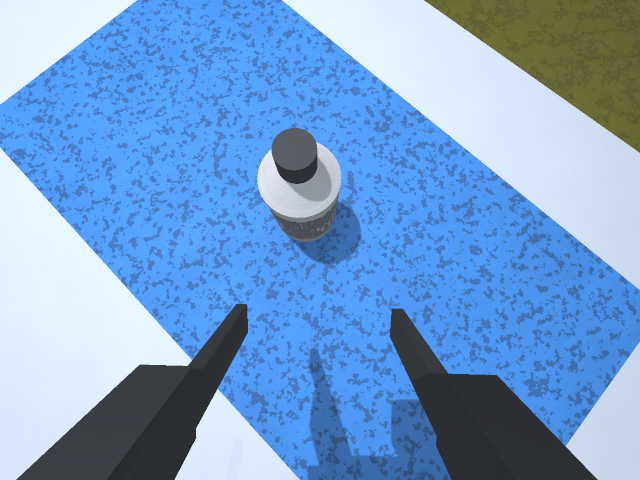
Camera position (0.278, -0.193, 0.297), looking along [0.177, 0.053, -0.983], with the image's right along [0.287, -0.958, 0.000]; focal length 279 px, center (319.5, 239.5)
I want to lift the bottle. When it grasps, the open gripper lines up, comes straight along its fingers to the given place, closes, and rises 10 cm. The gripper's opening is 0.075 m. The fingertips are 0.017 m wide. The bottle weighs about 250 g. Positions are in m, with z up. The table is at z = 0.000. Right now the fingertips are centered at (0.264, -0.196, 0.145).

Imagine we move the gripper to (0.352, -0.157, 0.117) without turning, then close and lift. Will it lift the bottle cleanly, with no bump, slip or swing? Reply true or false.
true

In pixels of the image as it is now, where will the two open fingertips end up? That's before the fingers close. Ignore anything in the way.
(247, 172) and (355, 174)

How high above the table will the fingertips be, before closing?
0.117 m
